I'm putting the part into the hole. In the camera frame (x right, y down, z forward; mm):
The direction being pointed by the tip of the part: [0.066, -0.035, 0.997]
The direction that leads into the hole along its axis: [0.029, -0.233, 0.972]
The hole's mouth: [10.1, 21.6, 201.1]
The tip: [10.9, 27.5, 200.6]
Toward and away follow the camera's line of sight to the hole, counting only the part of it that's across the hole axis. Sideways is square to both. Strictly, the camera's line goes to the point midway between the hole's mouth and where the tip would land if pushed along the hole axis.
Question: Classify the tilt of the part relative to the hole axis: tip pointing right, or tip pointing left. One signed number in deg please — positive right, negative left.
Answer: 1

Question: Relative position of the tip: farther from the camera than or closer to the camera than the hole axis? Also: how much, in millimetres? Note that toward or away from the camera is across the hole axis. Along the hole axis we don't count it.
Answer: farther, 5.7 mm

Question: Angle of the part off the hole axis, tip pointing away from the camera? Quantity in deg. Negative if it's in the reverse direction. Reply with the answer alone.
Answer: 12
